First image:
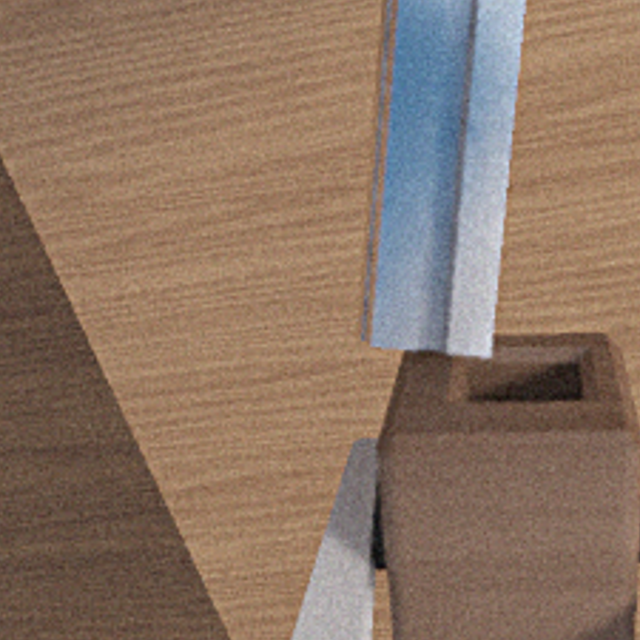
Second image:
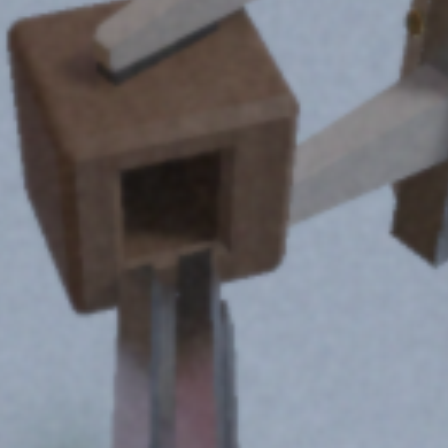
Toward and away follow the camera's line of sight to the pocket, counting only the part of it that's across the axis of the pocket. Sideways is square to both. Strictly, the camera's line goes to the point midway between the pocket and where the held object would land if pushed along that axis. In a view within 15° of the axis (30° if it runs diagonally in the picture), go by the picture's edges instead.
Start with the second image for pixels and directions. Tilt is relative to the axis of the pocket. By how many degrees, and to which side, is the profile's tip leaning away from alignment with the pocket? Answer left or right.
14 degrees, right
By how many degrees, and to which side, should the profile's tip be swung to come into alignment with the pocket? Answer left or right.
14 degrees, left
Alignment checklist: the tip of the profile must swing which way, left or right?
left
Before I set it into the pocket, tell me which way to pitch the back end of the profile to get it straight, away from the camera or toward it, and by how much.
Away from the camera by 13°
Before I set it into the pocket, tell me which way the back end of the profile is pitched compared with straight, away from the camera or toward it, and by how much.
Toward the camera by 13°
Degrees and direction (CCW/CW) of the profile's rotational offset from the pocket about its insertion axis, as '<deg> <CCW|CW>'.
15 CCW
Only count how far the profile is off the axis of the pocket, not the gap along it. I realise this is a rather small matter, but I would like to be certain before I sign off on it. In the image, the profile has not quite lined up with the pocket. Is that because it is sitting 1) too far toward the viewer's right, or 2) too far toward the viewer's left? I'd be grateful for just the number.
2
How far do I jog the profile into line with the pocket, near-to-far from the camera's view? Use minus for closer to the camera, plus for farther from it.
-12.3 mm
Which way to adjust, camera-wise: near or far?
Near.
